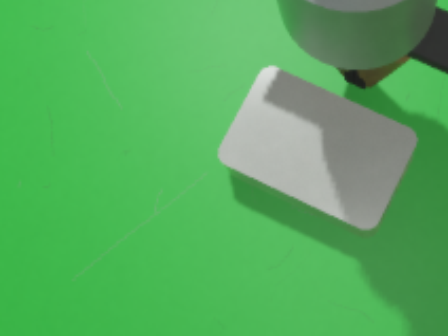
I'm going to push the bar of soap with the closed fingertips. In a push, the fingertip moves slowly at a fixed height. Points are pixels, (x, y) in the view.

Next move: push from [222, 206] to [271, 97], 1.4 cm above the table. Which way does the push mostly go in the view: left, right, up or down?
up

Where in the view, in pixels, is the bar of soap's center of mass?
[319, 152]

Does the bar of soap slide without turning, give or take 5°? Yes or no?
No
